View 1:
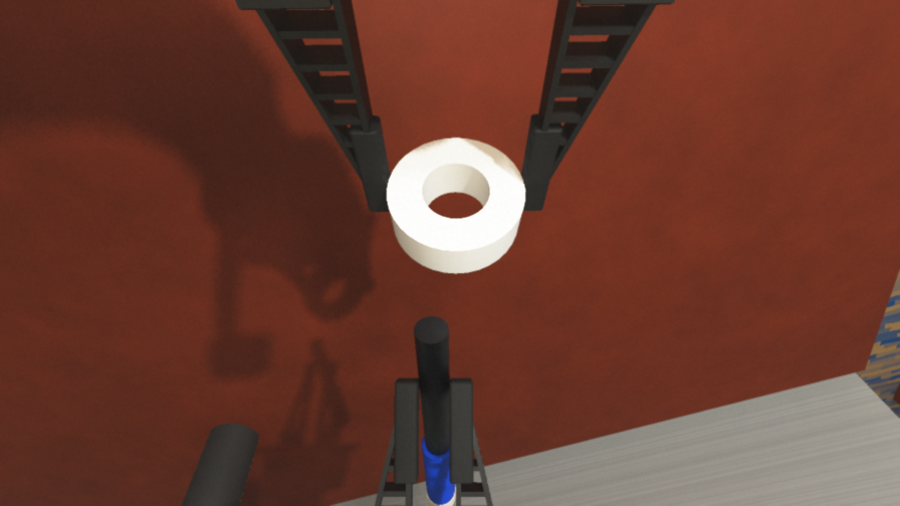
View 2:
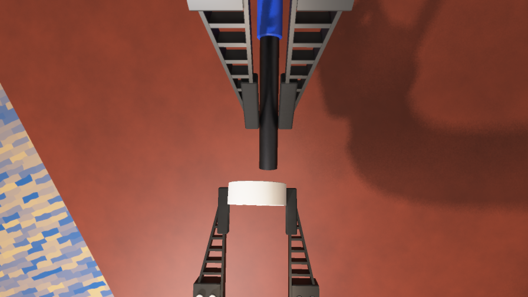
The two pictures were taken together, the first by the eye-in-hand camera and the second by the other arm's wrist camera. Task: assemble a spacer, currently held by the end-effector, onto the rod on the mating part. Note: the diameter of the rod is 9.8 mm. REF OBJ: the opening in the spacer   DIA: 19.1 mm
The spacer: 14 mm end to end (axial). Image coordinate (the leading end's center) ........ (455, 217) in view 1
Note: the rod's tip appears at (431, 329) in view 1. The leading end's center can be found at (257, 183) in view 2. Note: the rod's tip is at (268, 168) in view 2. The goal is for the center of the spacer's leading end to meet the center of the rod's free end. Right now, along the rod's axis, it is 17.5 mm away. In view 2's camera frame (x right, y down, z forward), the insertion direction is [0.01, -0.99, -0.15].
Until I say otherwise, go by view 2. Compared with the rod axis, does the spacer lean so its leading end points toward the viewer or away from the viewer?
Away

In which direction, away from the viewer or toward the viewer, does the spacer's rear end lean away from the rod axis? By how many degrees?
22° toward

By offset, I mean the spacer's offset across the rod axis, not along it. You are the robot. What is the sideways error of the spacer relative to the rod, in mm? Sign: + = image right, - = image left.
-6 mm

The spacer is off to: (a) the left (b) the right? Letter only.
a

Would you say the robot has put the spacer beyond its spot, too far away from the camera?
Yes
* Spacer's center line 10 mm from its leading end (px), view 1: (455, 198)
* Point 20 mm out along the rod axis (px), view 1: (428, 277)
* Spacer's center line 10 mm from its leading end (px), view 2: (257, 198)
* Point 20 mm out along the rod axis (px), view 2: (267, 203)
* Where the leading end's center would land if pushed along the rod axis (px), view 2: (257, 157)
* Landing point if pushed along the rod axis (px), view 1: (455, 260)

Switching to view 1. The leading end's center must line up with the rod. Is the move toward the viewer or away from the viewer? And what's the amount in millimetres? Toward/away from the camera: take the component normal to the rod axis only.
29 mm toward
